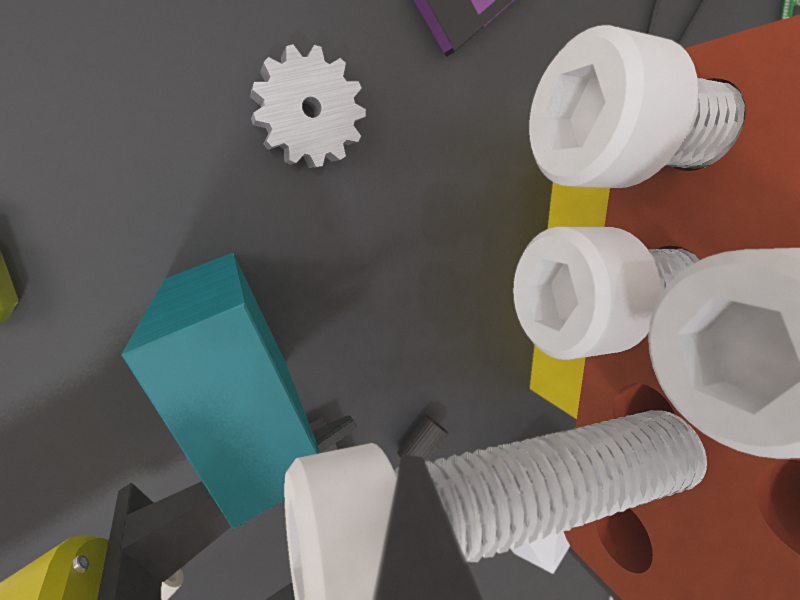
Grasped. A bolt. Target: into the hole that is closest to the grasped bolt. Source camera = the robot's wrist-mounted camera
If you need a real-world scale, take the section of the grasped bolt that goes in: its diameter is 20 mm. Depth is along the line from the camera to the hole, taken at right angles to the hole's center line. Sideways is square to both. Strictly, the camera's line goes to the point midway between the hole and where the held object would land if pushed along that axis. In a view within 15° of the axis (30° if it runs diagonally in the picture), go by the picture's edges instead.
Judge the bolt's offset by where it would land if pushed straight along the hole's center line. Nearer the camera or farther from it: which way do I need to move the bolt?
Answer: Farther from it.
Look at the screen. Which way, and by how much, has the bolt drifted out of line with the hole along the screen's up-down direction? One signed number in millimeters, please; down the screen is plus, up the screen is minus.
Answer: +8.5 mm
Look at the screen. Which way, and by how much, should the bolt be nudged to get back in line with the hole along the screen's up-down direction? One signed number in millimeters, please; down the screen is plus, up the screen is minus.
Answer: -8.5 mm
